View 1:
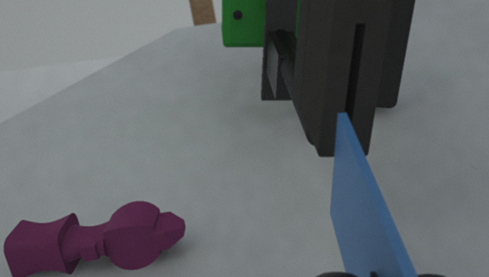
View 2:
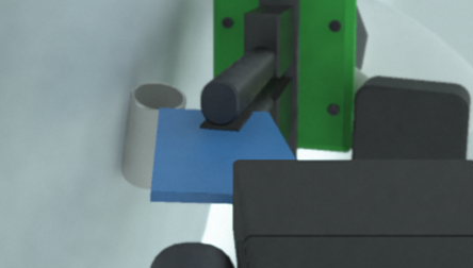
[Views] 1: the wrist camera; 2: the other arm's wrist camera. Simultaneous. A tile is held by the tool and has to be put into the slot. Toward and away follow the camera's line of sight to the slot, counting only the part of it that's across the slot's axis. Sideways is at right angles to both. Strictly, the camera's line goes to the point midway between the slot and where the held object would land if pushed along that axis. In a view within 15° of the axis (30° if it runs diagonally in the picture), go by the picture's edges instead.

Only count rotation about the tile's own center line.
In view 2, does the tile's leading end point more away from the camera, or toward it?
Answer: toward
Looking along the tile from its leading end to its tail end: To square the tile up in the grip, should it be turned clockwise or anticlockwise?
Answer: anticlockwise
